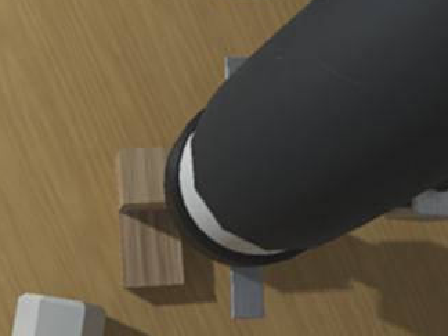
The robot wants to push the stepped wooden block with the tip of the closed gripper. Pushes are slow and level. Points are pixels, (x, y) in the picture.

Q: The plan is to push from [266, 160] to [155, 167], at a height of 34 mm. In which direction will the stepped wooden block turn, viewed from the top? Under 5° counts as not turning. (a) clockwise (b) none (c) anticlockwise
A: c
